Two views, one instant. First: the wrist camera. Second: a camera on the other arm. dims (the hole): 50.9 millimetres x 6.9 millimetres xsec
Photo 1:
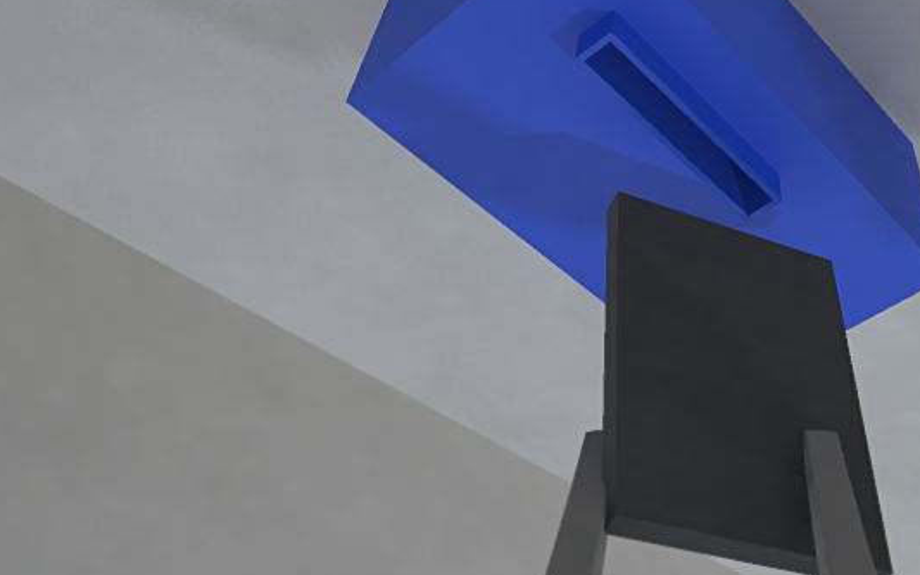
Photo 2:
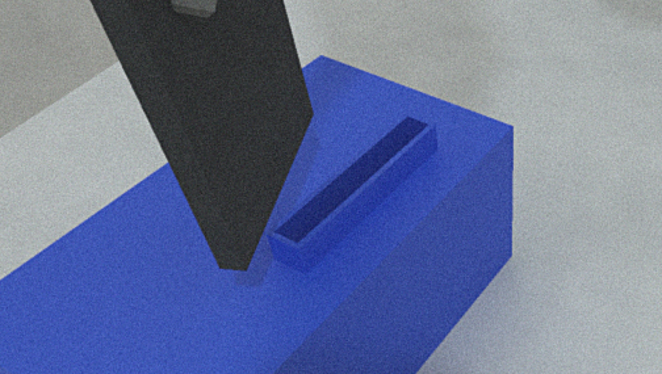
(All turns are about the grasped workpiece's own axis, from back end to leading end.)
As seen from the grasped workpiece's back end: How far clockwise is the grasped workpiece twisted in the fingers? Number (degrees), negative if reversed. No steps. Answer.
27
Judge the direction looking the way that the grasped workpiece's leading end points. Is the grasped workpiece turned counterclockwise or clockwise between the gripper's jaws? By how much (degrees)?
Clockwise, 27°
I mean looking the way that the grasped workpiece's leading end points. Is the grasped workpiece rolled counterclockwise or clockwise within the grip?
Clockwise
